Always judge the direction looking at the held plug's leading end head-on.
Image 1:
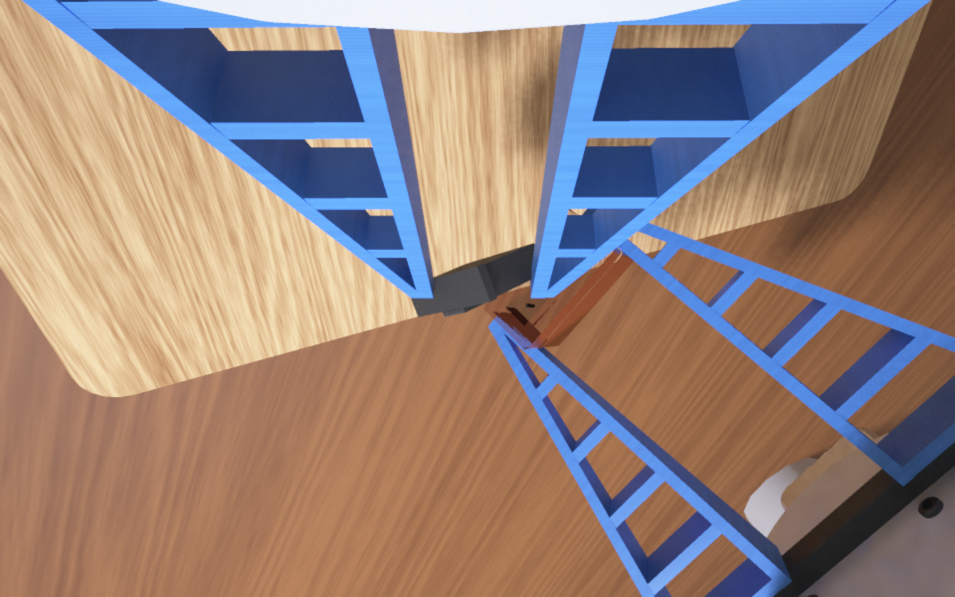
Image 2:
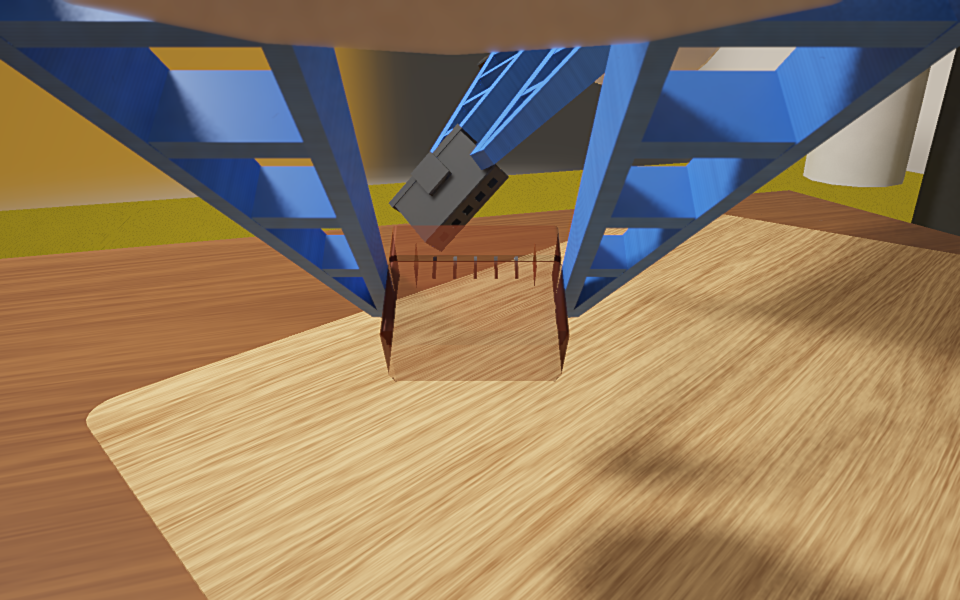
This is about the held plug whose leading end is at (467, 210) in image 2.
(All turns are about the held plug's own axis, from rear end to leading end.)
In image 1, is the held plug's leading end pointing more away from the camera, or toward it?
Away
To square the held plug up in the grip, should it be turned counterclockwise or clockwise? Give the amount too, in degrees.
Counterclockwise, 29.0°
